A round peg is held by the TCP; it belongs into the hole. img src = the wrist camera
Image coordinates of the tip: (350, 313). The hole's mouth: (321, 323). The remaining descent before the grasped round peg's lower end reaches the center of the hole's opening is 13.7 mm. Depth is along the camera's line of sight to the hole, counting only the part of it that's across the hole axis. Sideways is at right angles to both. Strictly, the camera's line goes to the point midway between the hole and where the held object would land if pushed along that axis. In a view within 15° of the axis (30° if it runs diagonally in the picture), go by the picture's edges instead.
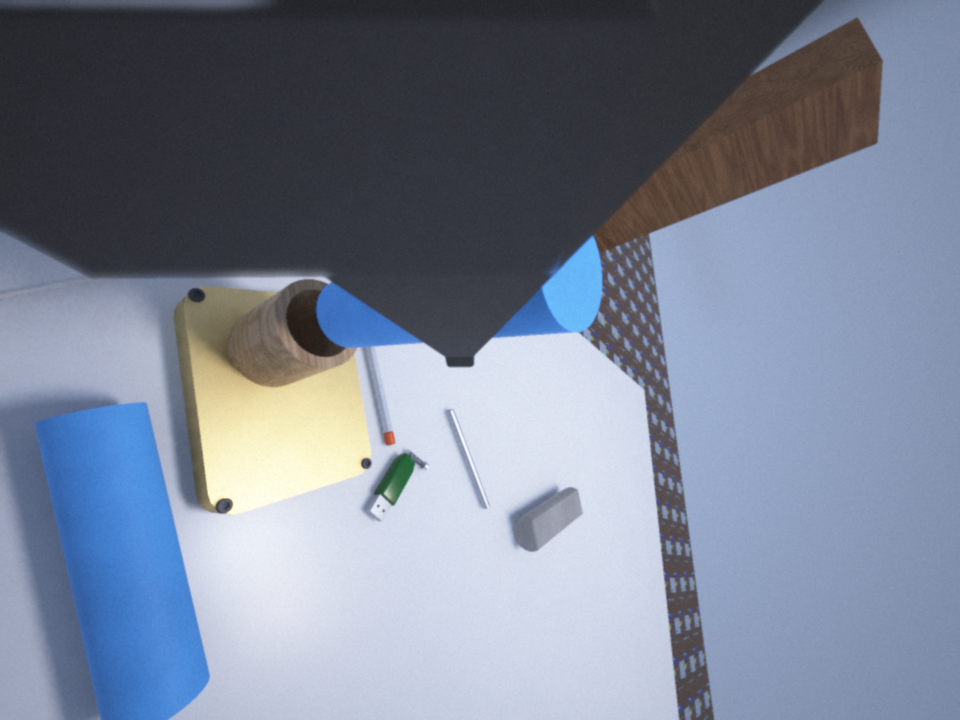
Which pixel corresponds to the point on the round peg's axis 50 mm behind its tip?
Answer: (420, 300)
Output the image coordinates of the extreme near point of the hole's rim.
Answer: (292, 337)
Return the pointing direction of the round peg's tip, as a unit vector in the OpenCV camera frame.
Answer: [-0.73, 0.02, 0.68]
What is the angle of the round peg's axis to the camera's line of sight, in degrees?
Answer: 30°
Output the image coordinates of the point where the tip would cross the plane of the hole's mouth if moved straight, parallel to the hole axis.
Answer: (334, 321)
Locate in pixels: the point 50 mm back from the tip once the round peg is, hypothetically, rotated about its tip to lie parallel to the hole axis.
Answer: (427, 275)
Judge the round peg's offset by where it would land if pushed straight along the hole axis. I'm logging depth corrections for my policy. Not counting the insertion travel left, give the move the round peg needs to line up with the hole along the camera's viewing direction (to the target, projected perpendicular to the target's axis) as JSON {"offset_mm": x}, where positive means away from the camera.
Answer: {"offset_mm": -6.6}
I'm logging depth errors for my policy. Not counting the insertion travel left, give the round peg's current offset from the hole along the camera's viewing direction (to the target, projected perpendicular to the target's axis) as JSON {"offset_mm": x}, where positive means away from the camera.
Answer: {"offset_mm": 6.6}
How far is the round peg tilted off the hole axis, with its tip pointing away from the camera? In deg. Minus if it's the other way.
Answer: +10
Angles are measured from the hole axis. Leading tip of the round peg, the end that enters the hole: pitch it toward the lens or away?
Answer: Toward the lens
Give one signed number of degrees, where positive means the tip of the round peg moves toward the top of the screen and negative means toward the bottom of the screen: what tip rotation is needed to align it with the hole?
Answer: -8
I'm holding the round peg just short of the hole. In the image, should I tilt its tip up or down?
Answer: Down
